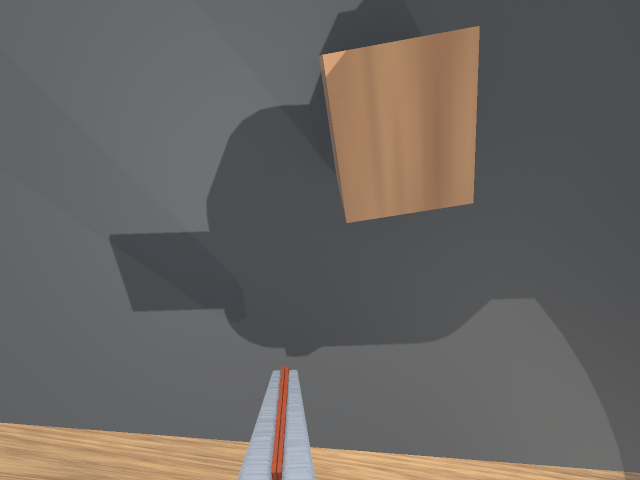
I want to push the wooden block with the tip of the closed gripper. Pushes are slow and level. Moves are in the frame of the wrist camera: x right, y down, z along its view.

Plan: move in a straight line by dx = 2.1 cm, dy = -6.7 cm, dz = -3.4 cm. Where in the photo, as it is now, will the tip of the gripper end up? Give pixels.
(379, 105)

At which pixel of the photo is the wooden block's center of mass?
(388, 121)

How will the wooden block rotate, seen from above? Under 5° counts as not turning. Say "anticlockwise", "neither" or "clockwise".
clockwise
